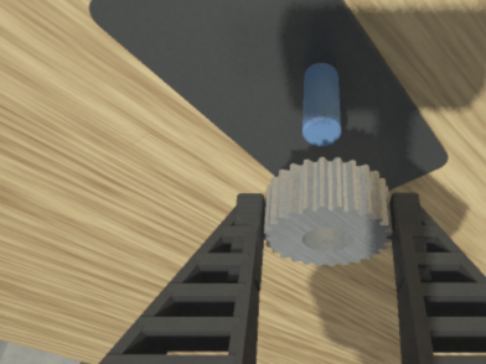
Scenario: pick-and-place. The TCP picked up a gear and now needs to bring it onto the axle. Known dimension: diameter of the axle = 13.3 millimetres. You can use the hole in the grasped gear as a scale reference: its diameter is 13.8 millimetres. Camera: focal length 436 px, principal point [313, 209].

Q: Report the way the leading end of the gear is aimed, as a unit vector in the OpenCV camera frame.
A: [0.00, -0.85, 0.52]

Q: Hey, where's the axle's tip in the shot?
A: [321, 133]

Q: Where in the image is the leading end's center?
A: [327, 194]

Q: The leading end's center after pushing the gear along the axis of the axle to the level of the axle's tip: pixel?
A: [325, 122]

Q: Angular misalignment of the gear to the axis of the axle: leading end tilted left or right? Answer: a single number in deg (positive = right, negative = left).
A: 0

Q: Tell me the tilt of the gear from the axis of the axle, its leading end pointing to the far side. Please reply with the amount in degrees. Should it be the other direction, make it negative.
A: -7

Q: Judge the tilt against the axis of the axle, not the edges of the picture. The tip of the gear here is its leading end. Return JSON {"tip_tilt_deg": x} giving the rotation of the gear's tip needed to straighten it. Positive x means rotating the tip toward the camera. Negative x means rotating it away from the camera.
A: {"tip_tilt_deg": -7}

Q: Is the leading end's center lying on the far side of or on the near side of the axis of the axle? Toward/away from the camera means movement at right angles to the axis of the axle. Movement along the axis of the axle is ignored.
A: Near side

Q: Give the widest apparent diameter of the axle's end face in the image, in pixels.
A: 33 px

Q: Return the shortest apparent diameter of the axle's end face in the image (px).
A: 25 px
